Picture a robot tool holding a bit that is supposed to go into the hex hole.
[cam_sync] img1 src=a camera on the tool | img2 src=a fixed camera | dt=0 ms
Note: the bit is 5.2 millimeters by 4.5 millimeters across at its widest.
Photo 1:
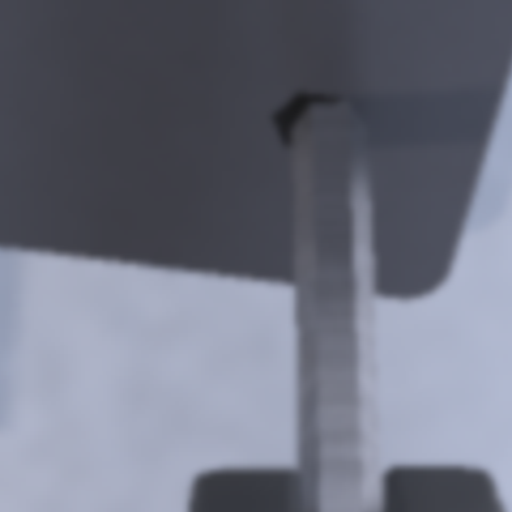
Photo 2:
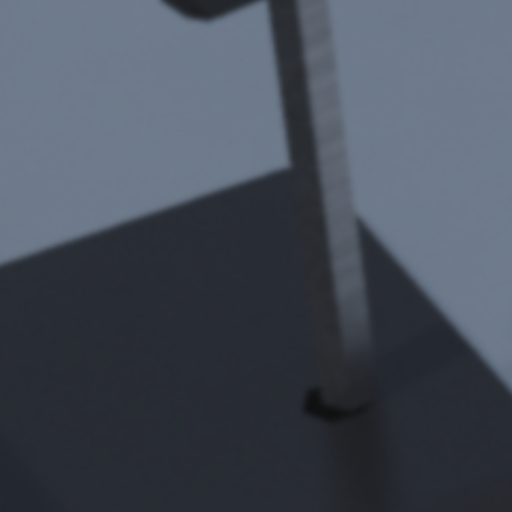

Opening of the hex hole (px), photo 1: (311, 122)
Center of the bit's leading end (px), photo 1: (329, 125)
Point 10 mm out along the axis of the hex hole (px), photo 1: (313, 217)
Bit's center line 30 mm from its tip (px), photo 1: (338, 432)
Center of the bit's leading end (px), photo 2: (349, 393)
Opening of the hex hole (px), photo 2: (335, 400)
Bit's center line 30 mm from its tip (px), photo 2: (307, 75)
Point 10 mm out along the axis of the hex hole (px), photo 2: (320, 298)
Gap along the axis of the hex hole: 0.2 mm
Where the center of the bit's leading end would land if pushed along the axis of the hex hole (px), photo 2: (349, 395)
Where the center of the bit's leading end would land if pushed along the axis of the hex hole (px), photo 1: (329, 124)

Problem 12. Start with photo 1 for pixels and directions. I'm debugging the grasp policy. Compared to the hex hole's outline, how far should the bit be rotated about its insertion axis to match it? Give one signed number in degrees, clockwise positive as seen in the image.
10°

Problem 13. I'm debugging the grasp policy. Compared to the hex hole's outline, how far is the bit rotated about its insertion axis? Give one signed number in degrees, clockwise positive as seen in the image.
-10°

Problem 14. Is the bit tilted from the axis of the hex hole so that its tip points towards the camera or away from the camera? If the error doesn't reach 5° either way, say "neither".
neither

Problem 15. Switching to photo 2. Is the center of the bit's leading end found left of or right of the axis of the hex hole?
Right
